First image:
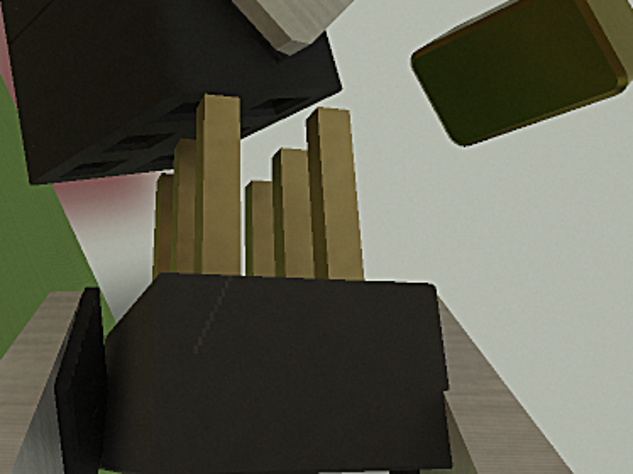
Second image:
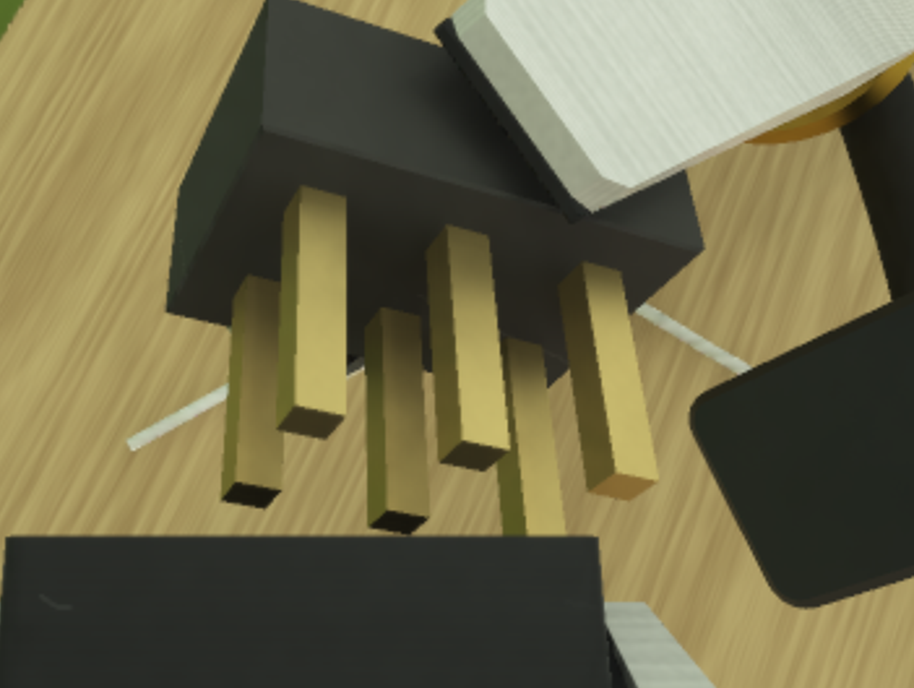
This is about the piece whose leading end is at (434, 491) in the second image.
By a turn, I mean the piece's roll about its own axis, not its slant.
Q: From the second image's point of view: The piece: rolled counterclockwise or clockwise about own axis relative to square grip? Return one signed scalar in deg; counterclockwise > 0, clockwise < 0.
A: 16
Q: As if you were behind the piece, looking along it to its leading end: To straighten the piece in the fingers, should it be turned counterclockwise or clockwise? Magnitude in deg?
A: 16 degrees counterclockwise
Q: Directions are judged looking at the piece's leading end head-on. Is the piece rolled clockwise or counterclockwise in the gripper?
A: counterclockwise
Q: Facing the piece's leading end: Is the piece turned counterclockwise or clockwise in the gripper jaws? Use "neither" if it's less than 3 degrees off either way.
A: counterclockwise
